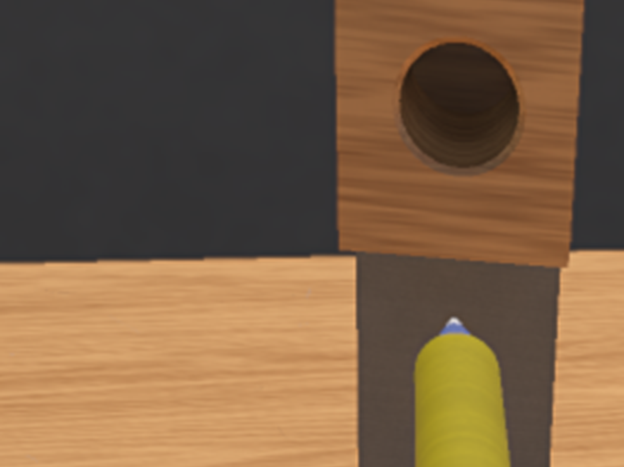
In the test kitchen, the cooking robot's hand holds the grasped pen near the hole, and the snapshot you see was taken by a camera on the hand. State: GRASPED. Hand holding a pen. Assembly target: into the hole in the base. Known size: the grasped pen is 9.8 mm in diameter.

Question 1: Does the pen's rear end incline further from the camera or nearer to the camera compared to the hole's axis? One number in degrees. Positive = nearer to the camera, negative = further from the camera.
0
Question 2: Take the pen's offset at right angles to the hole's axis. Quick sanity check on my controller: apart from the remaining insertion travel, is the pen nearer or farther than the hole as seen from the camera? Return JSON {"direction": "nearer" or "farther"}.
{"direction": "farther"}
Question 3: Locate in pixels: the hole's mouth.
(459, 107)
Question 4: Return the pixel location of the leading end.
(453, 322)
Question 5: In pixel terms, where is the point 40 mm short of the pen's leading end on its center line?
(462, 451)
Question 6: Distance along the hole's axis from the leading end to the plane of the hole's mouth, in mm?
Unclear from nearly end-on: roughly 26 to 54 mm. A side view would settle it.
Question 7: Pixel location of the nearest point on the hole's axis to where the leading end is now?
(453, 170)
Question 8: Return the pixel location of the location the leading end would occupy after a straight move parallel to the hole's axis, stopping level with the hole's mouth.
(459, 248)
